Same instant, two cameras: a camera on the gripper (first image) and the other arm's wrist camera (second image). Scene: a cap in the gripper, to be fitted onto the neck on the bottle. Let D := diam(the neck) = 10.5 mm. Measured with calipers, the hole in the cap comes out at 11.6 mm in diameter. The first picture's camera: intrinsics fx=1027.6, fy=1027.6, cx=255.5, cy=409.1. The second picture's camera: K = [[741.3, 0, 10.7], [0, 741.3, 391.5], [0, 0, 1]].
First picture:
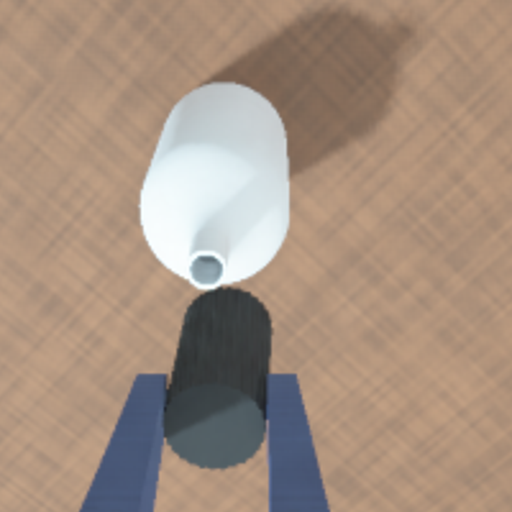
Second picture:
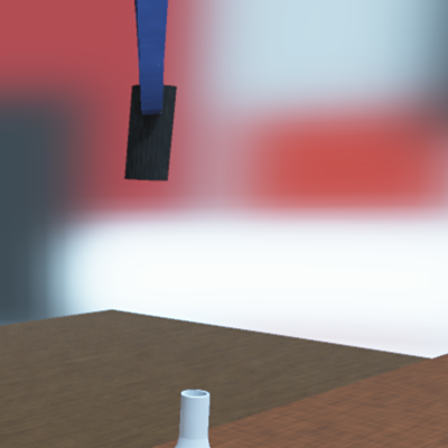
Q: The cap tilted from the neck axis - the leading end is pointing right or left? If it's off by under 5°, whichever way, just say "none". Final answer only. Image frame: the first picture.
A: none
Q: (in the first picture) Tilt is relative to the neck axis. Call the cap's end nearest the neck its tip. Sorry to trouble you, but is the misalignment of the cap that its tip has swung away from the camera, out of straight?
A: No
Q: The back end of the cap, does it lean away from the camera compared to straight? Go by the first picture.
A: Yes
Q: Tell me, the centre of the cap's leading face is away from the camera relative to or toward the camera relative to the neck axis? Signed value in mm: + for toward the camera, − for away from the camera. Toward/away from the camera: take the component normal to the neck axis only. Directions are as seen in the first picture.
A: 21.5
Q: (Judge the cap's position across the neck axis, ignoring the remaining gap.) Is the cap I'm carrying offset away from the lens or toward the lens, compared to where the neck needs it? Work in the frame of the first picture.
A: It's offset toward the lens.
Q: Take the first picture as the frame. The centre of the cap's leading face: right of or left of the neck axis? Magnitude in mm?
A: 5.8 mm right
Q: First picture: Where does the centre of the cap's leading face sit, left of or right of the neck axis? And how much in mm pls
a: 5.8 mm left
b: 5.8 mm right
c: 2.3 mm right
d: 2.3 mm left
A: b
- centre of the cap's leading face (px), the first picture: (227, 326)
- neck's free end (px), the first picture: (206, 270)
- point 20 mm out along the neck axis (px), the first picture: (202, 301)
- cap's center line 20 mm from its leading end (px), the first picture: (219, 386)
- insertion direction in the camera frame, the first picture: [0.01, -0.49, 0.87]
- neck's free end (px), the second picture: (195, 393)
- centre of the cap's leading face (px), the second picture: (145, 180)
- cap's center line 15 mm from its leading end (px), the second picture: (149, 137)
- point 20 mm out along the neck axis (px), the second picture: (197, 341)
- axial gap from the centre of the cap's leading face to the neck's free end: 78.7 mm
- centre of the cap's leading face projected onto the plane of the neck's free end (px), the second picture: (140, 386)
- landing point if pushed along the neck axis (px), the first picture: (239, 190)
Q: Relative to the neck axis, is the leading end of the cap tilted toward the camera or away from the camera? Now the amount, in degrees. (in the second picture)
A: 2° away
